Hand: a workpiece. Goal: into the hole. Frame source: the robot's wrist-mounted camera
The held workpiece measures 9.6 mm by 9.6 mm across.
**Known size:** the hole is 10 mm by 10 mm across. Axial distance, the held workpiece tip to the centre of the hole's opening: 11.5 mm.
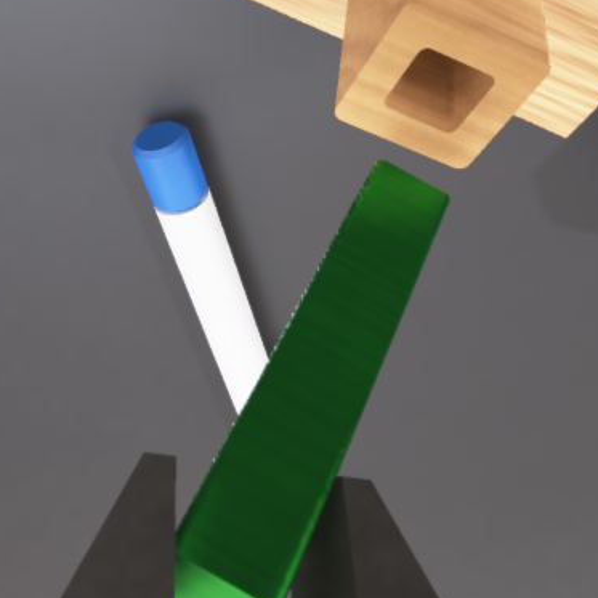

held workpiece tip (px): (398, 205)
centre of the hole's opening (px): (438, 92)
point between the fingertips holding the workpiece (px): (237, 492)
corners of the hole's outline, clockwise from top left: (423, 45), (498, 78), (451, 135), (380, 105)
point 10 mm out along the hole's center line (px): (437, 149)
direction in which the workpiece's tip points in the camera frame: [0.38, -0.62, 0.69]
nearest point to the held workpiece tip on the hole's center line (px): (437, 159)
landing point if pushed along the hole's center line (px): (401, 139)

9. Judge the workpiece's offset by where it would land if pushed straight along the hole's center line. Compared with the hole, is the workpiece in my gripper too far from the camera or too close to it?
It's too far from the camera.

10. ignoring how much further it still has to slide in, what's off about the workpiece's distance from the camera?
it's too far

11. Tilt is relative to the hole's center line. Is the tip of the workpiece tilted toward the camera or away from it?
away

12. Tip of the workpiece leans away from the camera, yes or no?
Yes

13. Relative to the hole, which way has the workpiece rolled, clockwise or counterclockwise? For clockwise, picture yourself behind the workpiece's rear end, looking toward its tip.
counterclockwise

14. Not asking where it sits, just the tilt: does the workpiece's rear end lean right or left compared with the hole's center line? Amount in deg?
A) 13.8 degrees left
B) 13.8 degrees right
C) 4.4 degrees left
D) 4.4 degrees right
A

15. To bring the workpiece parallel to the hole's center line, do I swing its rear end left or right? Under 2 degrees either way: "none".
right

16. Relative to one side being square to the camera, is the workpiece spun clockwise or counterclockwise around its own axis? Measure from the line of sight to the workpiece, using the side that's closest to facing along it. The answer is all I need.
clockwise
